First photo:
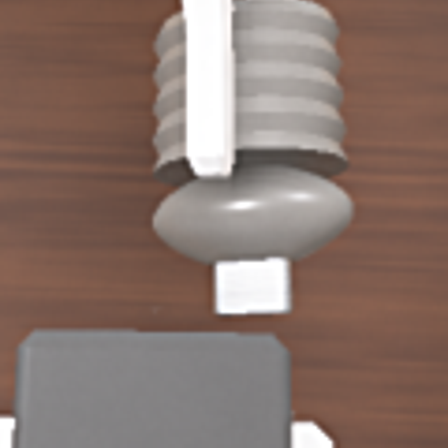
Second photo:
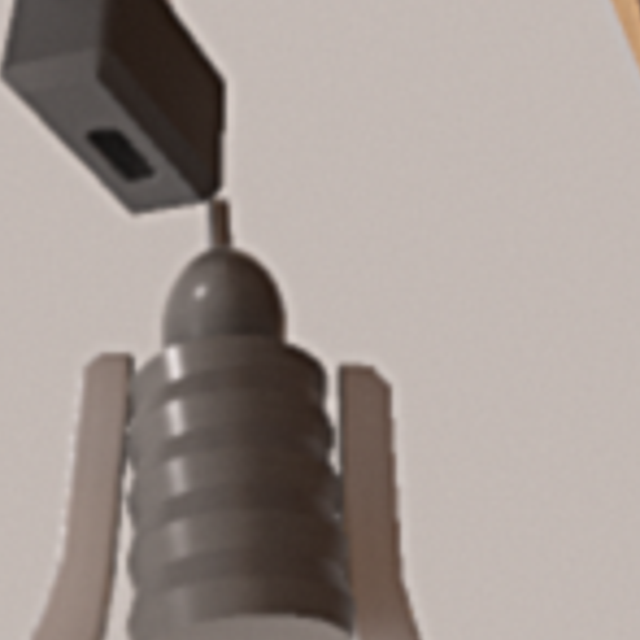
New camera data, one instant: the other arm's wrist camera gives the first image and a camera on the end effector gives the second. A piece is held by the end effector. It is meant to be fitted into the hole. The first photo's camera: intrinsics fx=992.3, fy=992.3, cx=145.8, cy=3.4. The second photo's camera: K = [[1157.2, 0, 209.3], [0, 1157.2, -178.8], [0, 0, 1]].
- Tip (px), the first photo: [253, 313]
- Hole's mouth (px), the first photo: [161, 332]
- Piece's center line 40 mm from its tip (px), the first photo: [244, 28]
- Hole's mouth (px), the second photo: [122, 156]
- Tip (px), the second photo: [217, 220]
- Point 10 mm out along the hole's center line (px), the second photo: [112, 245]
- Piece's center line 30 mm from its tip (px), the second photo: [235, 521]
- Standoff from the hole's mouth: 2.7 mm
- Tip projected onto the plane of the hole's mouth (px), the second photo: [218, 197]
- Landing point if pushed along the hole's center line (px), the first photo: [253, 335]

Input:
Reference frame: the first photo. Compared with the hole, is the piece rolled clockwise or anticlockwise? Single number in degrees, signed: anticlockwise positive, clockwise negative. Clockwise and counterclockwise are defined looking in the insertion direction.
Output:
-23

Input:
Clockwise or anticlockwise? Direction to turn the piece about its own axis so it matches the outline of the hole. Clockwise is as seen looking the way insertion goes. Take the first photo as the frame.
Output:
Anticlockwise

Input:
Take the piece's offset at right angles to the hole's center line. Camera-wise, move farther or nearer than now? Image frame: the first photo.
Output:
Nearer

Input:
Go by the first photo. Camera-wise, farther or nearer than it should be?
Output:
Farther

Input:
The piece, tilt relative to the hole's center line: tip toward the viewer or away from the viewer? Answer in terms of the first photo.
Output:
Toward
